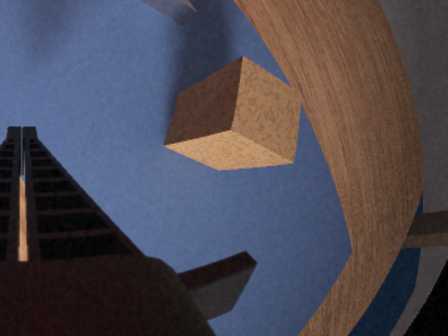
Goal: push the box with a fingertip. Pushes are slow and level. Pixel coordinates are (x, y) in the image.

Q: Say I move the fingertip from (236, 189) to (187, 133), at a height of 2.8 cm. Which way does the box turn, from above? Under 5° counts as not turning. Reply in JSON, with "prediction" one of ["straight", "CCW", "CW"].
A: {"prediction": "CW"}
